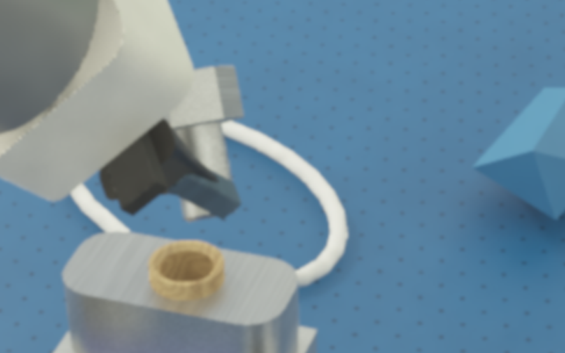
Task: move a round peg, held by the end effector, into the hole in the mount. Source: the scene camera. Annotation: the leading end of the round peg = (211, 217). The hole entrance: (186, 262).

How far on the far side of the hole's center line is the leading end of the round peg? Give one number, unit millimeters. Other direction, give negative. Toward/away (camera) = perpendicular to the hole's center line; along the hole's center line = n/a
-9

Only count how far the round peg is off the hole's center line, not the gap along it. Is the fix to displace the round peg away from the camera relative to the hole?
Yes

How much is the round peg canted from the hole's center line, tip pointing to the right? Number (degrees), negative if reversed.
7

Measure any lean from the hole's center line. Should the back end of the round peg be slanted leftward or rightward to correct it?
It should be slanted rightward.

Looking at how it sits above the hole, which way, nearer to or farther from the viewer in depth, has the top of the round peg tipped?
Away from the viewer

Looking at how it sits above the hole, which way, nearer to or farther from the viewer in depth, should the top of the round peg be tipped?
Toward the viewer
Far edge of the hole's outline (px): (185, 246)
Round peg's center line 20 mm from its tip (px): (199, 151)
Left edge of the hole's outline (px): (158, 264)
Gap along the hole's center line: 22 mm
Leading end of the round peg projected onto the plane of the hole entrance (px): (214, 277)
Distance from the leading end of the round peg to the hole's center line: 12 mm
